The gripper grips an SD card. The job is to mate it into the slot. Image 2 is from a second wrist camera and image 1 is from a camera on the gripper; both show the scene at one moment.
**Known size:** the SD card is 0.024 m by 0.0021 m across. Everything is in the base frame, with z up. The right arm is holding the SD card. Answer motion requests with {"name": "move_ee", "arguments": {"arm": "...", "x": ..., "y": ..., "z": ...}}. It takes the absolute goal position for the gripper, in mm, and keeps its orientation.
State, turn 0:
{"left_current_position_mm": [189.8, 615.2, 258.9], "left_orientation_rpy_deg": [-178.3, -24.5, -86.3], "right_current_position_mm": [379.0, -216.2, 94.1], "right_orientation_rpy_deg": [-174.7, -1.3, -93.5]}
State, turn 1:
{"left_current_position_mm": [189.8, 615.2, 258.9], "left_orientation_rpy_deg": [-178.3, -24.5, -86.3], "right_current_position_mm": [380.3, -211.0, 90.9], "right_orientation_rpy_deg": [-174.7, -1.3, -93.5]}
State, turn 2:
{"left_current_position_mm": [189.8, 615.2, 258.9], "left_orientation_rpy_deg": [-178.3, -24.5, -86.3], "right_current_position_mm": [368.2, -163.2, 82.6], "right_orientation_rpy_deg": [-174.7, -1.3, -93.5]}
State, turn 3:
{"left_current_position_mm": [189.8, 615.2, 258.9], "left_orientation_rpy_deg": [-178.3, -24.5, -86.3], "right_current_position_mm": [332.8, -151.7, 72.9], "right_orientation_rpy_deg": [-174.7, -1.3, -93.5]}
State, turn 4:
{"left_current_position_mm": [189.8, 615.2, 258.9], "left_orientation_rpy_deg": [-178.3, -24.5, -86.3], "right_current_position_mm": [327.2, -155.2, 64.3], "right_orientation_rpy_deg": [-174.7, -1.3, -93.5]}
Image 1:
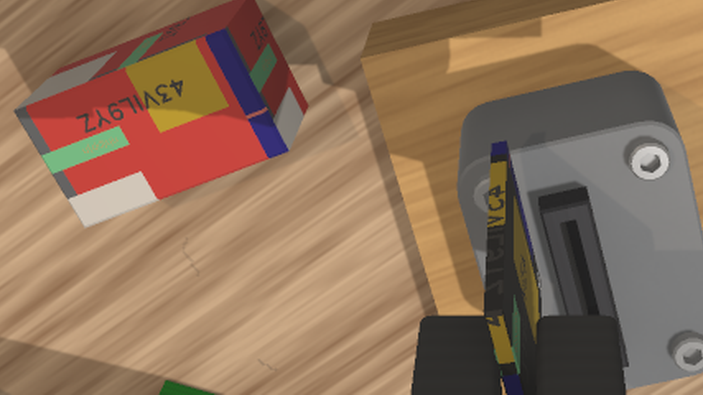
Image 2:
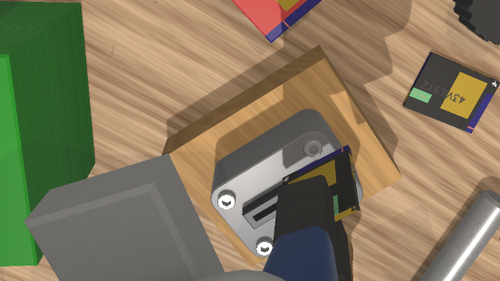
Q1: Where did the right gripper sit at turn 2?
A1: [368.2, -163.2, 82.6]

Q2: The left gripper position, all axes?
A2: [189.8, 615.2, 258.9]

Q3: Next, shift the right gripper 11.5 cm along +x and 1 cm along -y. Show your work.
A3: Now at [327.2, -155.2, 64.3]
Move by [115.0, -10.0, 0.0]
x: 327.2 + 115.0 = 442.2
y: -155.2 - 10.0 = -165.2
z: 64.3 + 0.0 = 64.3
So: {"name": "move_ee", "arguments": {"arm": "right", "x": 442.2, "y": -165.2, "z": 64.3}}

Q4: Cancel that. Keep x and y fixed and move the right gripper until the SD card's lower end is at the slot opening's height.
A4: {"name": "move_ee", "arguments": {"arm": "right", "x": 327.2, "y": -155.2, "z": 63.1}}
